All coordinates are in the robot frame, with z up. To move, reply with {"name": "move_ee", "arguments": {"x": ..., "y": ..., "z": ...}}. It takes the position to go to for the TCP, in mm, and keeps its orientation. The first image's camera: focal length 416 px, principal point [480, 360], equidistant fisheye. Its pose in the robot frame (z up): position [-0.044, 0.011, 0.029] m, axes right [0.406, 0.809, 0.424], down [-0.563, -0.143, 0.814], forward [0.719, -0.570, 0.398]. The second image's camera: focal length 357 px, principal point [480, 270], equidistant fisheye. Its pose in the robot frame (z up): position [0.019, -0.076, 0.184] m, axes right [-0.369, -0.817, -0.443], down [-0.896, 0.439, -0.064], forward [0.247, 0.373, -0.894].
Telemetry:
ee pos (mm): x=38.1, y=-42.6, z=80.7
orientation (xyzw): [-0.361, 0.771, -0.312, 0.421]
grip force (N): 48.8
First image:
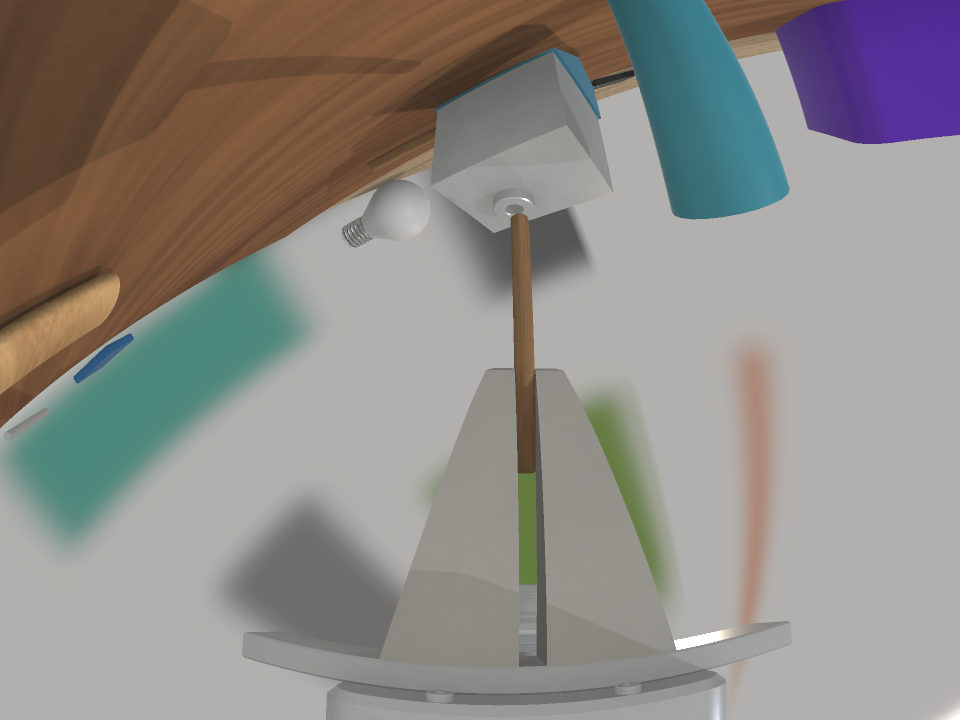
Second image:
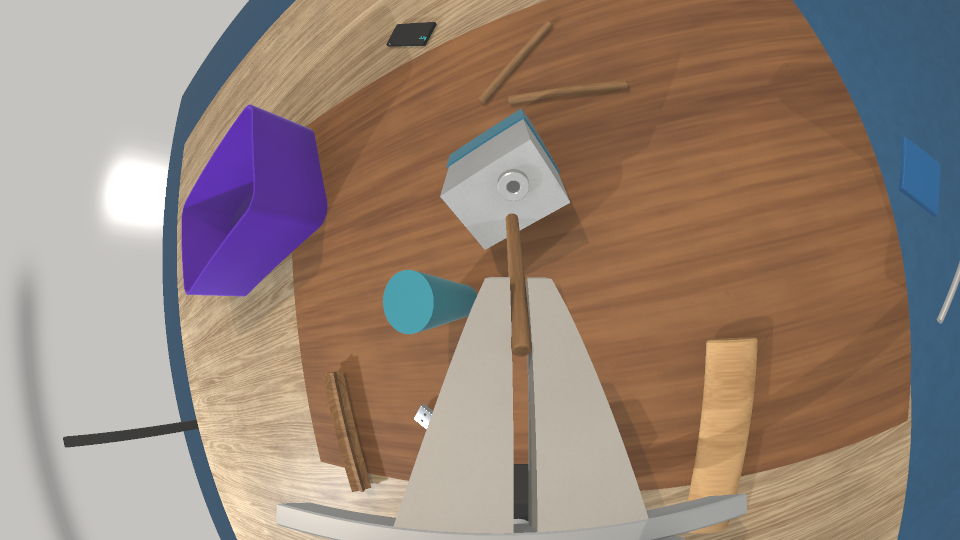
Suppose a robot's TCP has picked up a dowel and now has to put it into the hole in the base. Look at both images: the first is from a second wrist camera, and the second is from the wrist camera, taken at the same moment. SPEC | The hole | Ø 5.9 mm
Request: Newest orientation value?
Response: [-0.361, 0.771, -0.312, 0.421]
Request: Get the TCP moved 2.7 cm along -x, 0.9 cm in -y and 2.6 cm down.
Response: {"name": "move_ee", "arguments": {"x": 11.1, "y": -51.6, "z": 54.7}}
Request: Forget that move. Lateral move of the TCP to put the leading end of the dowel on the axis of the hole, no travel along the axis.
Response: {"name": "move_ee", "arguments": {"x": 43.4, "y": -48.9, "z": 86.4}}
